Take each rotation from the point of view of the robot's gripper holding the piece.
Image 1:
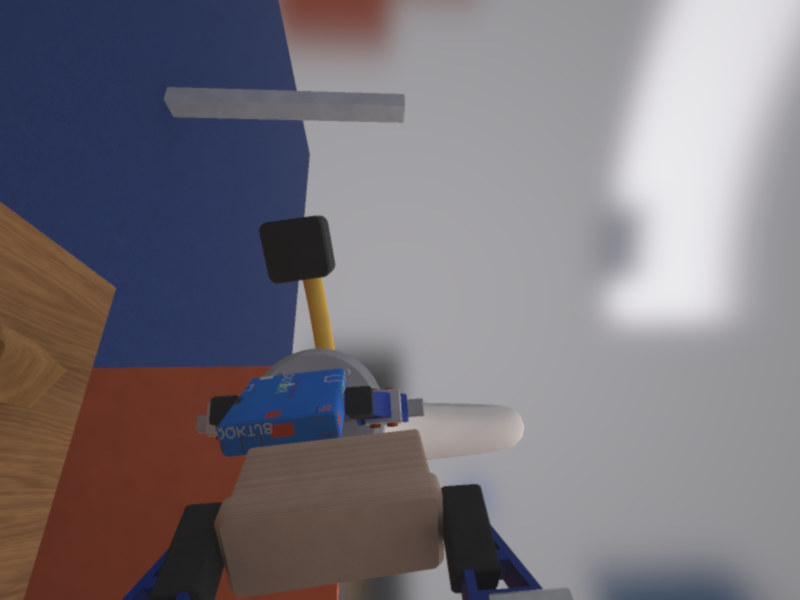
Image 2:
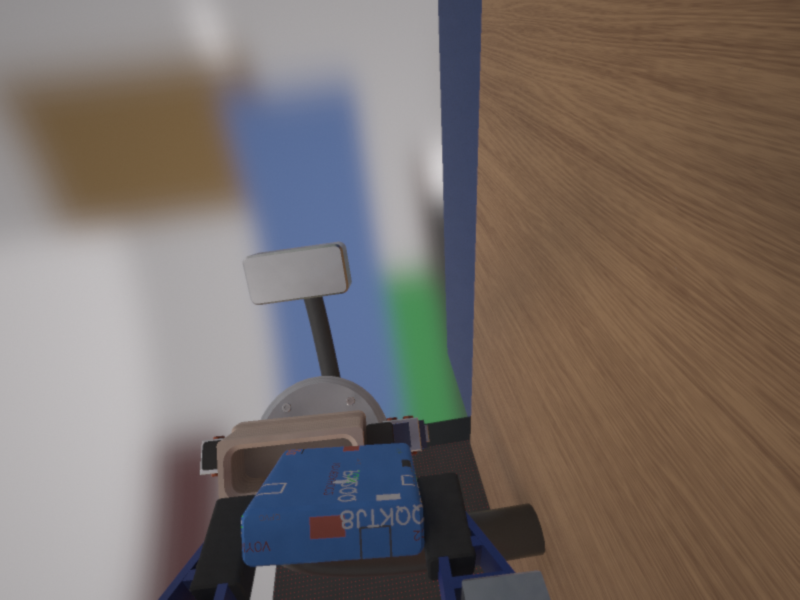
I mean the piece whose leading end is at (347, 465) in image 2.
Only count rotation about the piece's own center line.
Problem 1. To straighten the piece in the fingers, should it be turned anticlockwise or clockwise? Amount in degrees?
Anticlockwise, 3 degrees
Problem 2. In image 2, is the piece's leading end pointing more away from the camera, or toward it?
Away
